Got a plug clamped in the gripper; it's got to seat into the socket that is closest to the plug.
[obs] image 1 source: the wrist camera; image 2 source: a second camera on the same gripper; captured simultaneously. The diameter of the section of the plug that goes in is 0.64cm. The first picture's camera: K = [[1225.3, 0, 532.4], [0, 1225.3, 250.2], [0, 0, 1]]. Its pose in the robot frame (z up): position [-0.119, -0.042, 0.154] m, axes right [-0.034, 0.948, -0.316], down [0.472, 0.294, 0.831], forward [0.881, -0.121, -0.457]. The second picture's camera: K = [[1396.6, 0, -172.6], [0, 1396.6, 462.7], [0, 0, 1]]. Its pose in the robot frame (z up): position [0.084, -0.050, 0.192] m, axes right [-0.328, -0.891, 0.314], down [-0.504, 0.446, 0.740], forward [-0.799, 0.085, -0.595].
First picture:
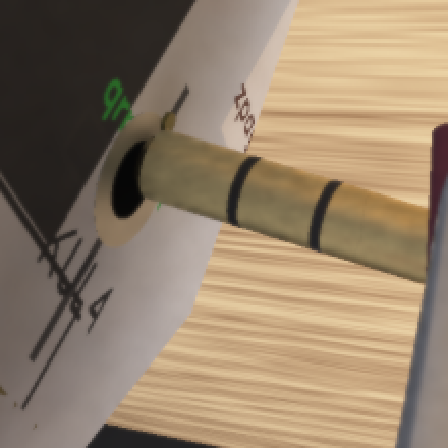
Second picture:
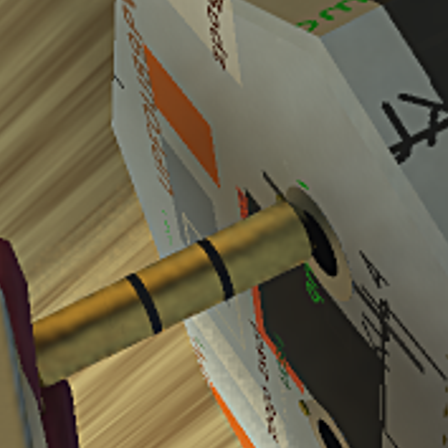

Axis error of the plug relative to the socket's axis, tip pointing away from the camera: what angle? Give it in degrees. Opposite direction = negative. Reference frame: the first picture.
0
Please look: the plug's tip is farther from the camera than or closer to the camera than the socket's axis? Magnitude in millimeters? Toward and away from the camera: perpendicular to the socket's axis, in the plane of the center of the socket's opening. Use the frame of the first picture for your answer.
1.4 mm farther
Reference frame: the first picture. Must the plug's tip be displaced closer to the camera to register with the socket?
yes
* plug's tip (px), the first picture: [148, 161]
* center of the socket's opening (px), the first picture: [132, 179]
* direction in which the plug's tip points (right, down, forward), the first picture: [-0.95, -0.29, 0.11]
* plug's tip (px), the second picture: [303, 226]
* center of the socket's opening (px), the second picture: [318, 243]
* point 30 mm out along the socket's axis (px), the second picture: [35, 385]
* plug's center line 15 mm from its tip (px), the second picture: [161, 295]
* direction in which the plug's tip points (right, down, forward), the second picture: [0.90, -0.44, -0.09]
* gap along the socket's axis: 0.2 mm
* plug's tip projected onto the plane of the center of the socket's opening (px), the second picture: [305, 225]
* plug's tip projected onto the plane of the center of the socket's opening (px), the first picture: [146, 160]
